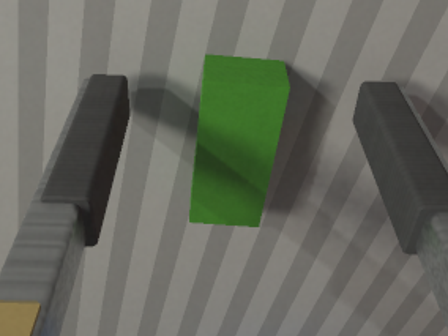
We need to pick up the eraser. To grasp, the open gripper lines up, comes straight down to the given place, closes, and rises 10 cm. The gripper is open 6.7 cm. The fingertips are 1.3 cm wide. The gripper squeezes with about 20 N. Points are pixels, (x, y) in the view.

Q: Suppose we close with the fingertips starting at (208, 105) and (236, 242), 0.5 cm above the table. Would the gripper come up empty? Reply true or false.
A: true
